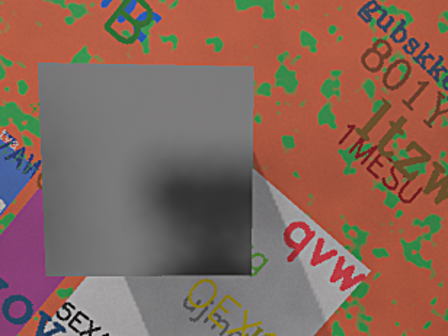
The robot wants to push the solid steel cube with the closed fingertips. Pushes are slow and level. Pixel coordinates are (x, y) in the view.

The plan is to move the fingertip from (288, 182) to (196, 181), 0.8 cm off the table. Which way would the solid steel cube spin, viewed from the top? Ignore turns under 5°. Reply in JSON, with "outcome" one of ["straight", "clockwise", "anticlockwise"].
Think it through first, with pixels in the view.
In the view, it goes mostly left.
The center of mass is at (164, 178). Projected to the push's height, it's at (171, 181).
The push's line passes through the center of mass.
Pushing left, through the center of mass, slides it with almost no turn.
Answer: {"outcome": "straight"}
